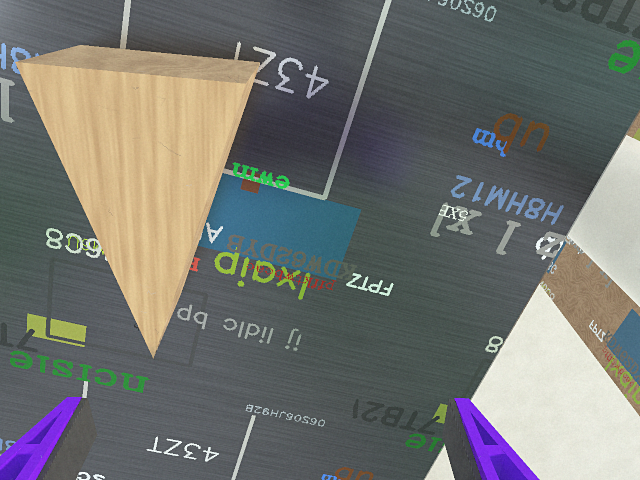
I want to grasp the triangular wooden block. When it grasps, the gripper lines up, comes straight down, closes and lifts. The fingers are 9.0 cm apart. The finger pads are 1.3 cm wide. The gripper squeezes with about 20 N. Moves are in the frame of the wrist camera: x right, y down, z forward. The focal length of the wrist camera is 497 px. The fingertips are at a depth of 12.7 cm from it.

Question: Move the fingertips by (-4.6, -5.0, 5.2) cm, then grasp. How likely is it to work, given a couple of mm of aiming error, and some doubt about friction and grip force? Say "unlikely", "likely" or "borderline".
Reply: likely

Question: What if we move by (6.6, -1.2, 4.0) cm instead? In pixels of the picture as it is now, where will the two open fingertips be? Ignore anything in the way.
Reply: (344, 336) and (609, 337)

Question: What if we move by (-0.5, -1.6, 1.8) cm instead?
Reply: (105, 337) and (412, 339)

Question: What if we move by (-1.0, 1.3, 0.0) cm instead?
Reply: (53, 467) and (405, 467)

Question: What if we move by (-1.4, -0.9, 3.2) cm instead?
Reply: (95, 351) and (376, 353)

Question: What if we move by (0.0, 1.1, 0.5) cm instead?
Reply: (101, 450) and (440, 450)

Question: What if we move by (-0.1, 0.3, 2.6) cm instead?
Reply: (128, 396) and (420, 397)

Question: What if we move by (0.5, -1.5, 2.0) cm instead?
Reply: (142, 340) and (445, 341)
